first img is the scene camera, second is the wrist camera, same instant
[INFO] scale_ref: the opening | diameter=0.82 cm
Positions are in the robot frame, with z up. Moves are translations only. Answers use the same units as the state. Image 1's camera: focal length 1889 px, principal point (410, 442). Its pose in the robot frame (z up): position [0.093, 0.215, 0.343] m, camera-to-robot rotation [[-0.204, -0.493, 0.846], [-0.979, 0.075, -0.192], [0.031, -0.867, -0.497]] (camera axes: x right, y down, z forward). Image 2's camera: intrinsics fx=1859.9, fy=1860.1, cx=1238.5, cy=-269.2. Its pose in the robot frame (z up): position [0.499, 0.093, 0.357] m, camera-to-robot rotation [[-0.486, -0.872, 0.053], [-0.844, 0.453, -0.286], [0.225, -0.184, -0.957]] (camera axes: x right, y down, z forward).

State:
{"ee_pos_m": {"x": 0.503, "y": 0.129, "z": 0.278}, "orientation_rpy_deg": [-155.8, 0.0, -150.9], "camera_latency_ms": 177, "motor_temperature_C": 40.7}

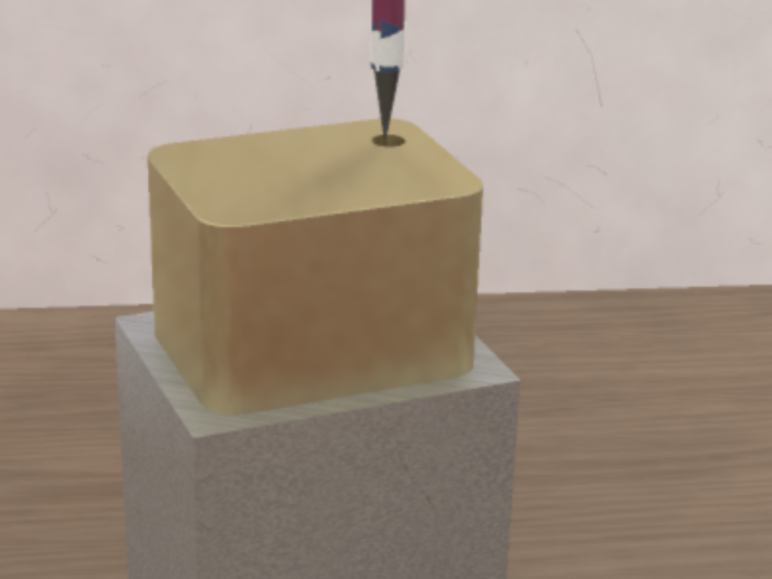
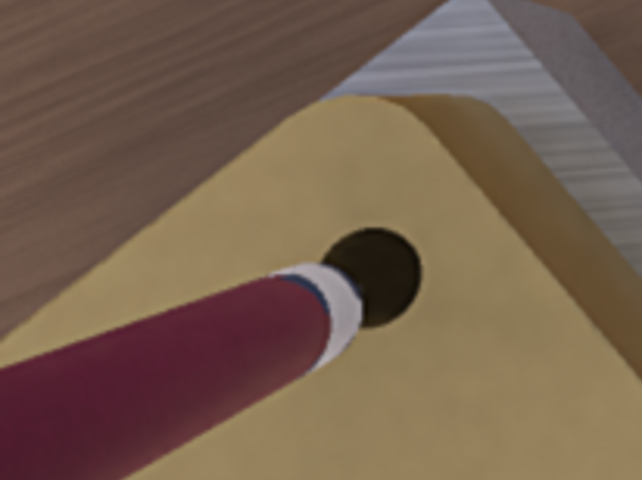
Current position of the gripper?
{"x": 0.503, "y": 0.129, "z": 0.278}
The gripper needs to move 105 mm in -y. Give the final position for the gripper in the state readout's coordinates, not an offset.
{"x": 0.503, "y": 0.024, "z": 0.278}
